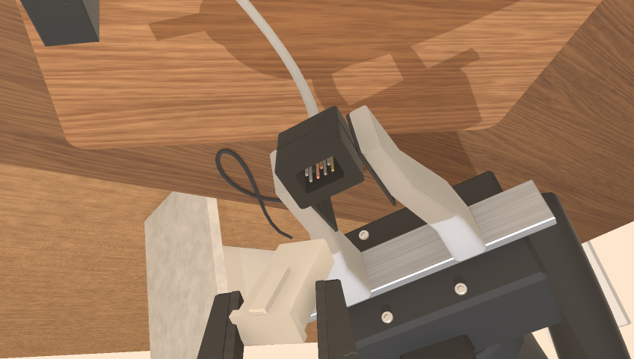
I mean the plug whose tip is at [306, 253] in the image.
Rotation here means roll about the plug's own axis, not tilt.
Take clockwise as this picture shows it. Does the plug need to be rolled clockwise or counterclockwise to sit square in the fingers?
clockwise
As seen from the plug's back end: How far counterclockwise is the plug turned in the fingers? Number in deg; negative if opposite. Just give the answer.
12
